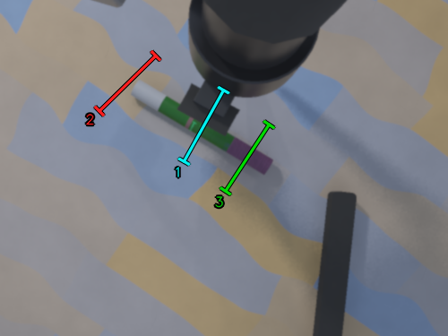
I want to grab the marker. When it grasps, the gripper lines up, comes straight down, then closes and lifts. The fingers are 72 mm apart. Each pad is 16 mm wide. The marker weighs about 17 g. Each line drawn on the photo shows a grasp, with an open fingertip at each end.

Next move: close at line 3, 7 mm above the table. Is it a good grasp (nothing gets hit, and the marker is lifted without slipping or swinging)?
Yes.
